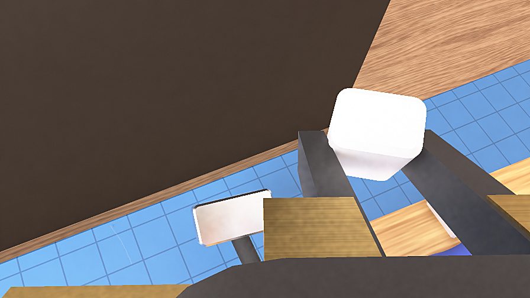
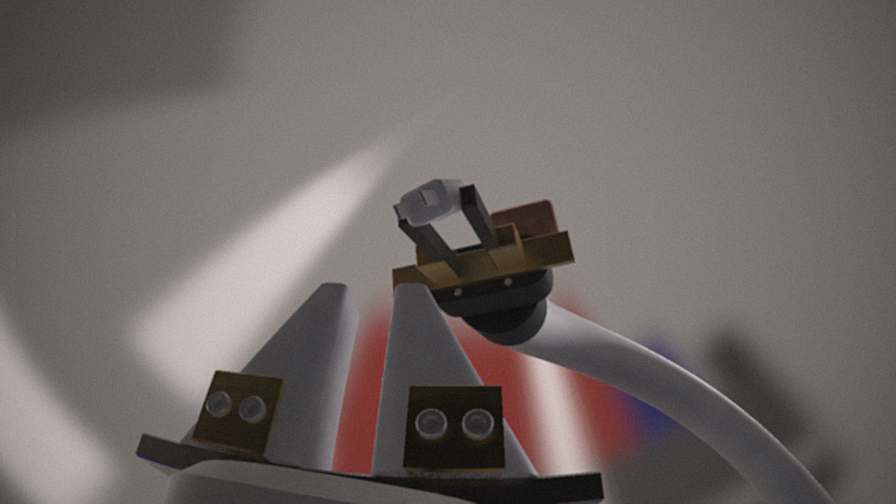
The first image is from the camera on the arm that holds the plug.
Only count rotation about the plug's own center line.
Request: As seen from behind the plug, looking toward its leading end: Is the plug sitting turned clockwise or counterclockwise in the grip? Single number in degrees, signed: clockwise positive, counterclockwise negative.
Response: 11
